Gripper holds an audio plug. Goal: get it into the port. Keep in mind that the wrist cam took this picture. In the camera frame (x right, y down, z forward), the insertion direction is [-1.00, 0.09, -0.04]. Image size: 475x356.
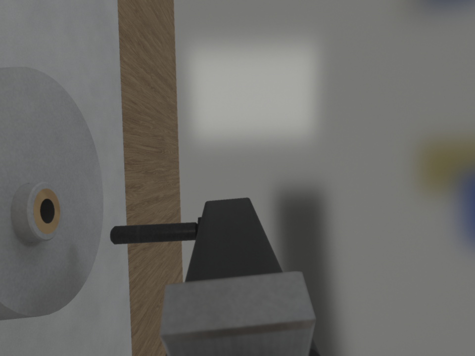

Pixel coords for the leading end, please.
[112, 235]

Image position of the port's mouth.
[47, 211]

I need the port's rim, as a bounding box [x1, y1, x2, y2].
[39, 198, 54, 223]

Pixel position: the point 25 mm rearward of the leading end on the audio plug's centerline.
[184, 231]

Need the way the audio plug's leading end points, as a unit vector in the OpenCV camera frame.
[-1.00, 0.04, -0.07]

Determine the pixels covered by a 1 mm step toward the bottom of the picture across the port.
3.5

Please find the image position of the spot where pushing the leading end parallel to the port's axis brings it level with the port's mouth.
[83, 238]

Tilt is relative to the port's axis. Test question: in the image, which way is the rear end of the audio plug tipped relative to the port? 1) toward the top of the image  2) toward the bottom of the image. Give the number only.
2

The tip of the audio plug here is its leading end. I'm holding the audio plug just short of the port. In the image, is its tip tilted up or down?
Up

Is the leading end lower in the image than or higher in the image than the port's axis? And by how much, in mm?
lower, 9 mm

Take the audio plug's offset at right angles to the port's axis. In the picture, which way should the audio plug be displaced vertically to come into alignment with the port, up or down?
Up

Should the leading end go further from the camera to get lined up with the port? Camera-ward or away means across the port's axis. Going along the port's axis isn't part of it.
no

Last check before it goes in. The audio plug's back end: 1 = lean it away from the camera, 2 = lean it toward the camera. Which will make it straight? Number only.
2

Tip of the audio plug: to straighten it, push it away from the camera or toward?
Away
